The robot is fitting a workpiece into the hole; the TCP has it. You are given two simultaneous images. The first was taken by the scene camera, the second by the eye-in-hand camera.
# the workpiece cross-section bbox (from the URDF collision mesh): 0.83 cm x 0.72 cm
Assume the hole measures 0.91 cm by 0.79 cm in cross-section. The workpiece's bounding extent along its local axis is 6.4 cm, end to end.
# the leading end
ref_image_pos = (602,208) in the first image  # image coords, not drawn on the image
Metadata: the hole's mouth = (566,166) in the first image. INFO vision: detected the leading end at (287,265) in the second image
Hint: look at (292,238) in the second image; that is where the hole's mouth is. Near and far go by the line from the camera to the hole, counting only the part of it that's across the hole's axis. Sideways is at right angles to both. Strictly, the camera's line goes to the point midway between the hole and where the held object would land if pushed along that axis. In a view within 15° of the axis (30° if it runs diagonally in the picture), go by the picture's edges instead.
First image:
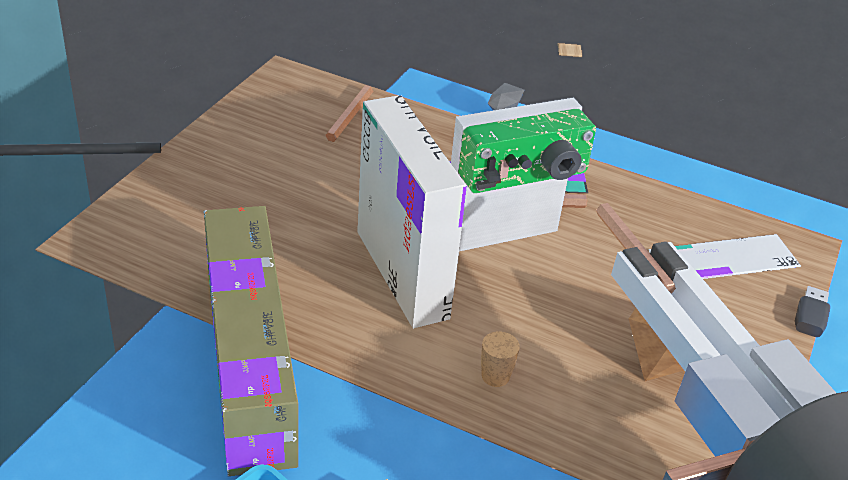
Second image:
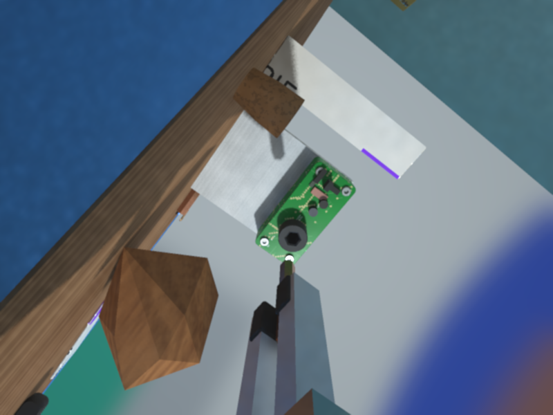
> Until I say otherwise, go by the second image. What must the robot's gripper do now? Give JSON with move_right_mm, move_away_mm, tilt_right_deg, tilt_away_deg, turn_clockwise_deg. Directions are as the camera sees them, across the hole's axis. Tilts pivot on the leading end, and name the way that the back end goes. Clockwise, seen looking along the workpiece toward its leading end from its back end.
{"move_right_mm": 3.1, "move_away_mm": -0.8, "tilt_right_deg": 0, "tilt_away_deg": 0, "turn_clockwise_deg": -2}
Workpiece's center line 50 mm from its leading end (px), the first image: (653,271)
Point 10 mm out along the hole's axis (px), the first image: (574,176)
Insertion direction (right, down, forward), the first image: [-0.37, -0.62, 0.69]
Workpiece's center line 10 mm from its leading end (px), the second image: (287,274)
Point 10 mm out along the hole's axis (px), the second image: (292,245)
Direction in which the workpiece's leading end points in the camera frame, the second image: [0.04, -0.31, 0.95]
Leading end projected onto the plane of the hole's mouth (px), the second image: (288,239)
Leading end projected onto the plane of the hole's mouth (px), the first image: (569,168)
